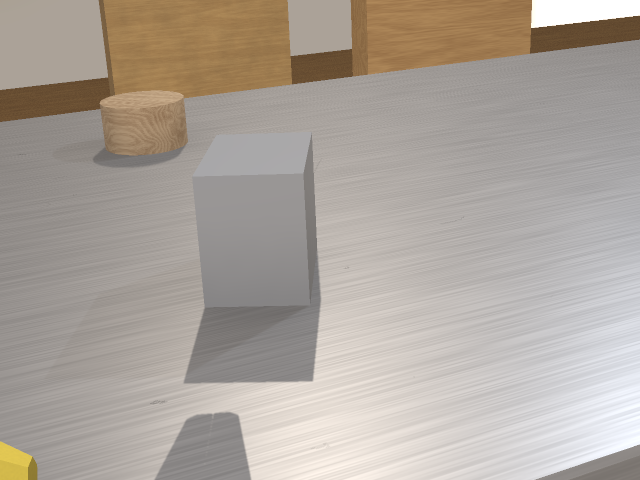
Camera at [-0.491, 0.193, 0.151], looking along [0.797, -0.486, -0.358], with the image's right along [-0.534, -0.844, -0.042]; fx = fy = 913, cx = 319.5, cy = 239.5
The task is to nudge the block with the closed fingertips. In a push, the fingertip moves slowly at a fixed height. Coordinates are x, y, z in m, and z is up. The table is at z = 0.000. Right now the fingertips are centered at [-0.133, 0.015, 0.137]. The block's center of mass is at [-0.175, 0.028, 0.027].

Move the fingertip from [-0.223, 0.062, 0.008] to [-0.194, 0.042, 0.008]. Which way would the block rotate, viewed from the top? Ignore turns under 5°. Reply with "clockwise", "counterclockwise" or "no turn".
no turn
